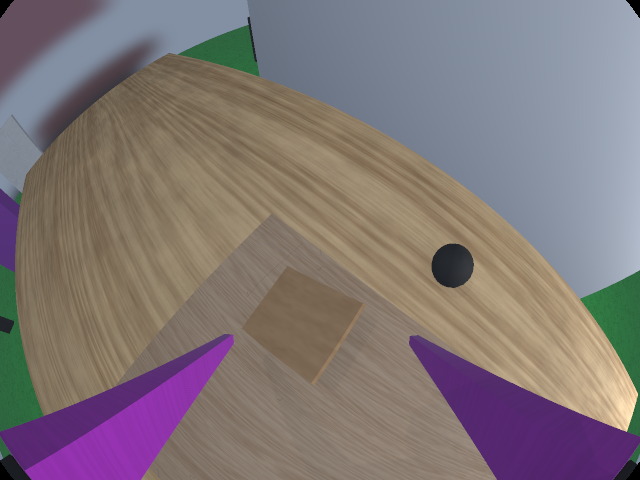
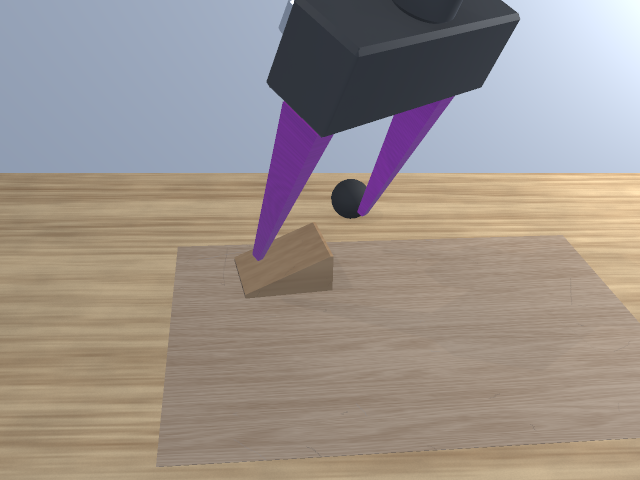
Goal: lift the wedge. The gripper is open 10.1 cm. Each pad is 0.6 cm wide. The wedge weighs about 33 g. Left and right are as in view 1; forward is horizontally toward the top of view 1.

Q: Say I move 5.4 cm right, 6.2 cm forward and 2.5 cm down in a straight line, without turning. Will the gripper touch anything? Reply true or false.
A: true
